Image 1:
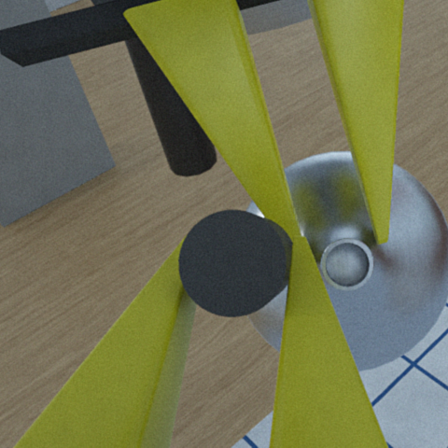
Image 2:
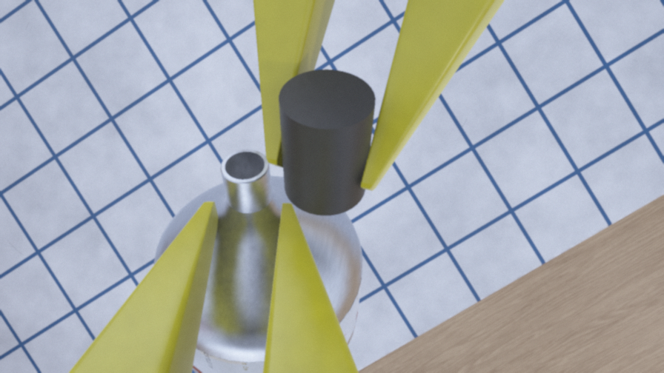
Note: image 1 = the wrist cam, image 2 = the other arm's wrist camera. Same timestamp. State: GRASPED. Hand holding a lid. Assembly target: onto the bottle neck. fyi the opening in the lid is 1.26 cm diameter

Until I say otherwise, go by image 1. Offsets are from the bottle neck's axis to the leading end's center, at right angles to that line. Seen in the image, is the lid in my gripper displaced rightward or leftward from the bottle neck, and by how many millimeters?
Leftward, 19.1 mm

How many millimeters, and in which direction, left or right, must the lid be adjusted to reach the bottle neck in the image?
19.1 mm, right

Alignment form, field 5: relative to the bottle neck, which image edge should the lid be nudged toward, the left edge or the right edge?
Right edge

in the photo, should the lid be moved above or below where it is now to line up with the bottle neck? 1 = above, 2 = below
2

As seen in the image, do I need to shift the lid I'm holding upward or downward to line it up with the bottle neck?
downward
